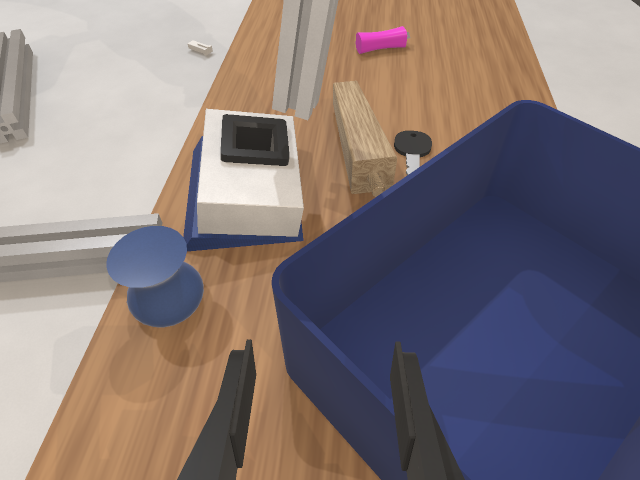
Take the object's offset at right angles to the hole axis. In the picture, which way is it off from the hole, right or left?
right
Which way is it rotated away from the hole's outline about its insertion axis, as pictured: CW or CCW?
CW
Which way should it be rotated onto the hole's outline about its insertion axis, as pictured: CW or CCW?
CCW
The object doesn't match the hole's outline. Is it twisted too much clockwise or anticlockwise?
clockwise
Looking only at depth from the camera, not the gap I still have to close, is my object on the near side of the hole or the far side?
It's on the far side.
